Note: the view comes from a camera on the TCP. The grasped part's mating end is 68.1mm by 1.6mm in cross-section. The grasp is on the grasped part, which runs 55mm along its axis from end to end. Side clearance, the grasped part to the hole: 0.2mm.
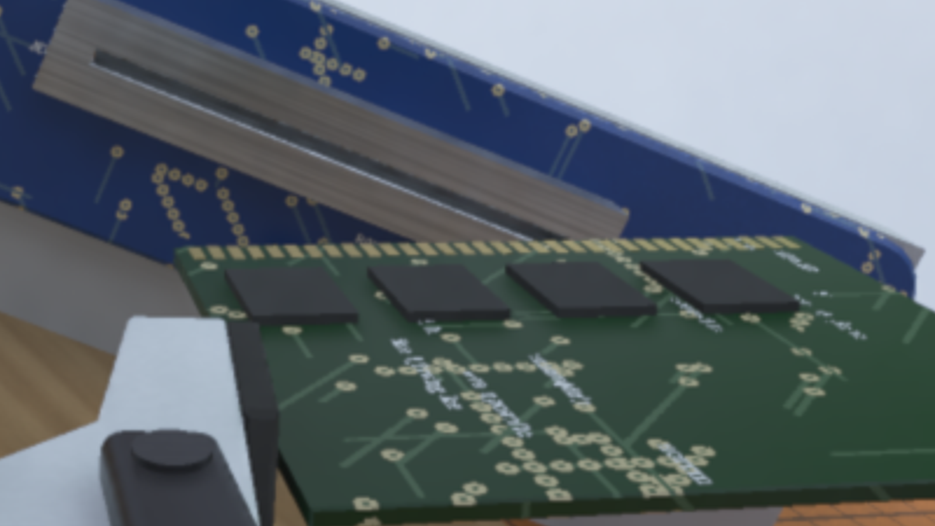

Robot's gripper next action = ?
Tilt the grasped part's back end 7.7° to the left, pivoting on its leading end. Roll it 20.7° clockwise, as seen from its back end. Shift the grasped part 11 mm to the left. Then push it straight in.
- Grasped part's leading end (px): x=492, y=248
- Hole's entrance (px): x=334, y=153
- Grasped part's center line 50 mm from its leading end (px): x=755, y=466
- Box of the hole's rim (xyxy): [98, 52, 563, 250]
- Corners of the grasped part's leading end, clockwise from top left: x=186, y=246, x=781, y=236, x=779, y=250, x=185, y=261
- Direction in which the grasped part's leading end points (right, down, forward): [-0.15, -0.23, 0.96]
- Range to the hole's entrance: 19.2 cm
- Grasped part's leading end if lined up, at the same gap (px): x=387, y=248
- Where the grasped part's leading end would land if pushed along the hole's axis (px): x=417, y=153
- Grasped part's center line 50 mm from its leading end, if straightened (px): x=665, y=467
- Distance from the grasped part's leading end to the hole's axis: 11 mm
